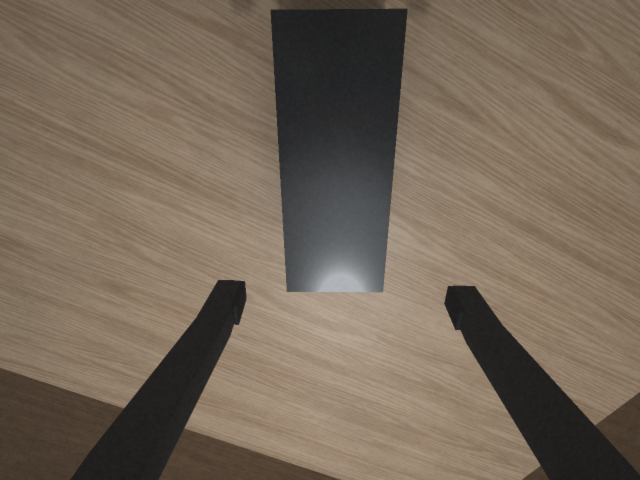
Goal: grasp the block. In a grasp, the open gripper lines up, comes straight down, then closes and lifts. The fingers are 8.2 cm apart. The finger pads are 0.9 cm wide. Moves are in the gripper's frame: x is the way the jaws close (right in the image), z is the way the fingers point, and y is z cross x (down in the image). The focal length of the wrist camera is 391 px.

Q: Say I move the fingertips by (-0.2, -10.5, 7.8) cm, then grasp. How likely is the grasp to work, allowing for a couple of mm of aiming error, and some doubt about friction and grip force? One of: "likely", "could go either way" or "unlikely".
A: could go either way

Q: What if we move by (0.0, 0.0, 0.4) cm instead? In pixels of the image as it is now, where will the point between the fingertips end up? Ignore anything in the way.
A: (345, 286)

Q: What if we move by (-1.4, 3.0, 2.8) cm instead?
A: (313, 306)

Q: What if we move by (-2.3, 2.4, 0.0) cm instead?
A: (291, 335)

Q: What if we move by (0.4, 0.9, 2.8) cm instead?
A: (349, 272)
